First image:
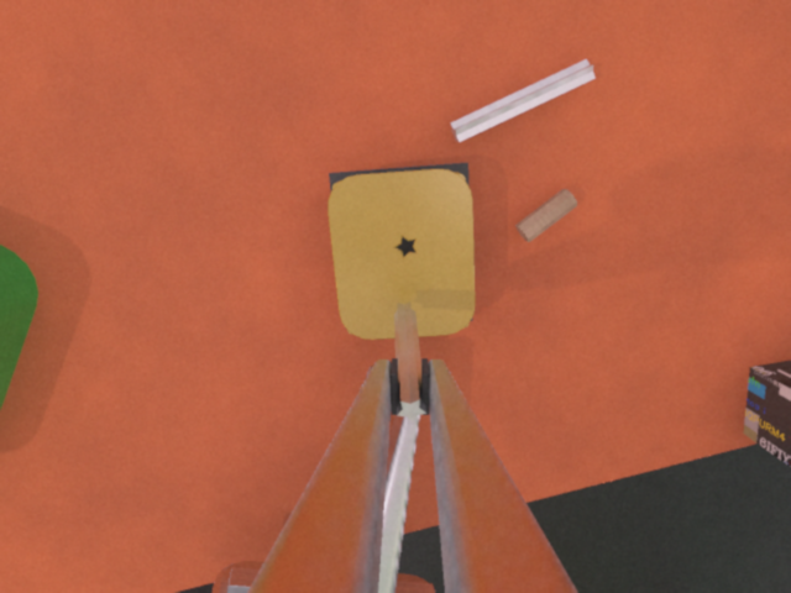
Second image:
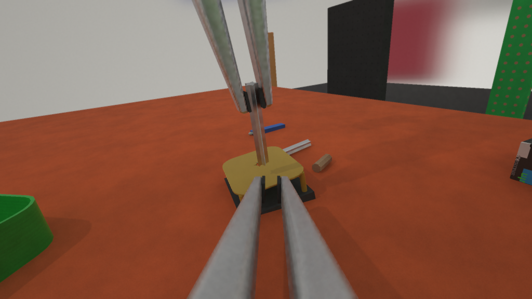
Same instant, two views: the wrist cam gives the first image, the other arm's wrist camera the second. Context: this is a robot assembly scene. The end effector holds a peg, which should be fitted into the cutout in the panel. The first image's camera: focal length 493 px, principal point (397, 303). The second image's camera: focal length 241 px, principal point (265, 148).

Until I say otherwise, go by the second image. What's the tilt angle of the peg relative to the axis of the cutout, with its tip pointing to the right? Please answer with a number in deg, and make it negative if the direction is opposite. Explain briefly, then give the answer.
Tip at (263, 162)
50 mm back along its center line: (255, 110)
If it were straight, that would be at (250, 108)
The difference has a component of 3.8 px to the right
At about 1.26 px/mm, that's 3.8 / 1.26 = 3.0 mm
Its back end leans asin(3.0 / 50) = 3° that way, so its tip points to the left
Final answer: -3
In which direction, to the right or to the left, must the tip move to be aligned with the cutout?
Left
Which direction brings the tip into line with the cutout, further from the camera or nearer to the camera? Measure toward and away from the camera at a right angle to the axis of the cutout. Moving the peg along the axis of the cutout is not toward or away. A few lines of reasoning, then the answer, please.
Tip at (263, 162), cutout at (259, 163)
Gap along the axis ≈ 13.1 mm
Pushed straight in, it lands at (265, 175)
Its miss has a component of 13.0 px nearer to the camera
Scale that way ≈ 0.48 px/mm
Offset = 13.0 / 0.48 = 27.1 mm
Final answer: Further
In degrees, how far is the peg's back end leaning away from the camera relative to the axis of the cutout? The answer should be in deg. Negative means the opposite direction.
-9
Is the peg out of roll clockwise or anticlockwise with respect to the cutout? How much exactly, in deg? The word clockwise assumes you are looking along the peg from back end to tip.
Anticlockwise, 20°
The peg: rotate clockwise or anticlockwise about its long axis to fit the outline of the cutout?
Clockwise
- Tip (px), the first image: (404, 310)
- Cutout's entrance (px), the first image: (406, 247)
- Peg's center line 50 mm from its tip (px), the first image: (408, 373)
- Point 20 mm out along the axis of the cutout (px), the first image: (406, 256)
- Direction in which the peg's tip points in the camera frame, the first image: [-0.02, -0.46, 0.89]
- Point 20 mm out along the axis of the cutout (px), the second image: (255, 145)
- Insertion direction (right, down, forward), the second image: [0.20, 0.90, 0.39]
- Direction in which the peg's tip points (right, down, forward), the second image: [0.12, 0.84, 0.53]
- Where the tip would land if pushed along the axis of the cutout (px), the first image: (404, 301)
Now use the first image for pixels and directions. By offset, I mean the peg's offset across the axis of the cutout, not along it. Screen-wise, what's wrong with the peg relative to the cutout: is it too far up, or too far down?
It's too far down on the screen.
